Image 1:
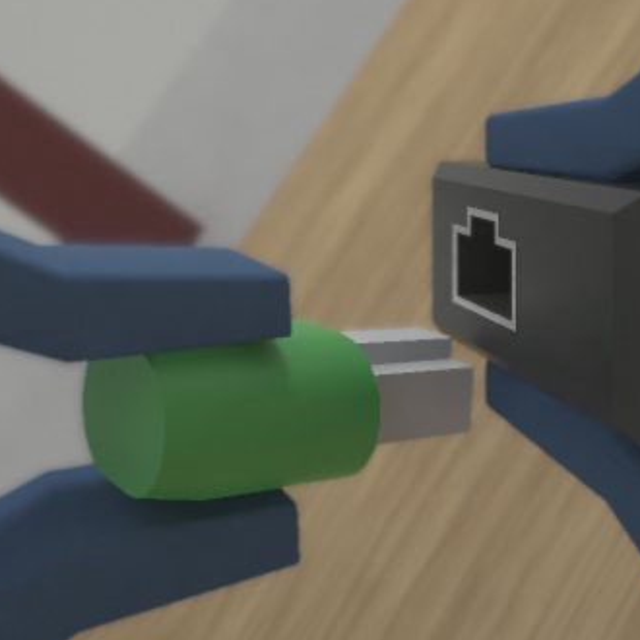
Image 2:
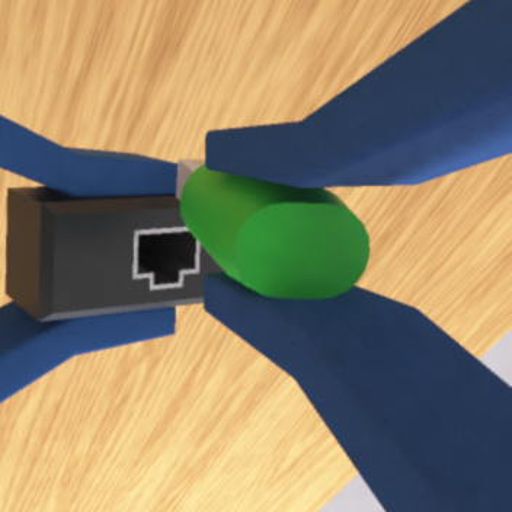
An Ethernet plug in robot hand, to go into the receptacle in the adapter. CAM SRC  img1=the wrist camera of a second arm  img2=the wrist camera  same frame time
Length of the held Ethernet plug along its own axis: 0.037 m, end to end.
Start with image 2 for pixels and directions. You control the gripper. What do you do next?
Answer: Swing the Ethernet plug's tail end 11.1° up in the image and 17.8° farther from the camera, pivoting on its tip. Move the Ethernet plug 14 mm down in the image and 2 mm closer to the camera. Then slide it straight in.
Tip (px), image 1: [433, 384]
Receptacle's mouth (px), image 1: [482, 273]
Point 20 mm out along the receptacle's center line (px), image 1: [290, 281]
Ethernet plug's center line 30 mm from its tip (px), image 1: [190, 407]
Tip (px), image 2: [210, 178]
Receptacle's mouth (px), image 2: [167, 252]
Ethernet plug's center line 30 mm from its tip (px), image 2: [279, 232]
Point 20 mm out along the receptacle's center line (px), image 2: [245, 285]
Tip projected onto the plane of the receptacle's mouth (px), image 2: [202, 176]
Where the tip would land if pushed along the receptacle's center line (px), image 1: [453, 383]
